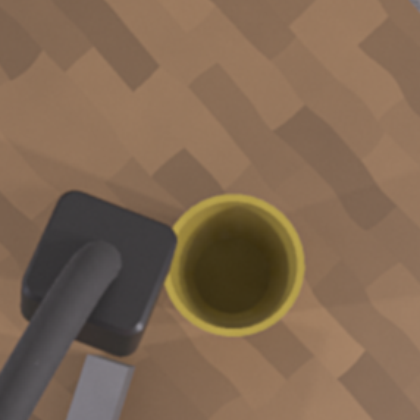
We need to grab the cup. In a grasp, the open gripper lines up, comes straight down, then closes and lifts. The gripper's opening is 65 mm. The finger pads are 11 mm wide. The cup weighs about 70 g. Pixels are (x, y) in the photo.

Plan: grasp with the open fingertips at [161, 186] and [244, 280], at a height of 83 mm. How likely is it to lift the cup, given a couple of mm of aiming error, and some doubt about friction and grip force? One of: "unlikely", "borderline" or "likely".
likely
